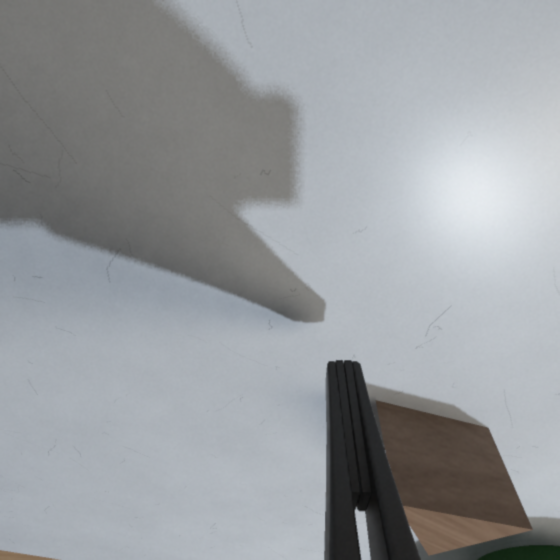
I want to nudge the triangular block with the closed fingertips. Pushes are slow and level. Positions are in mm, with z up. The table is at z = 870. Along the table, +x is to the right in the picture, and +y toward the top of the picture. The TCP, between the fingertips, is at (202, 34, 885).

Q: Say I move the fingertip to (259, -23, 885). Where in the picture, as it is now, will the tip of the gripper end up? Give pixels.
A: (478, 468)

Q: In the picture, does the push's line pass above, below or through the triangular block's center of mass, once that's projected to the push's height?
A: Above it

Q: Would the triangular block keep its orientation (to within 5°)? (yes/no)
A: no

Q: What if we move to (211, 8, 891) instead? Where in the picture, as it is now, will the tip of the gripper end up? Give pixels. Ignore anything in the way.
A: (364, 436)
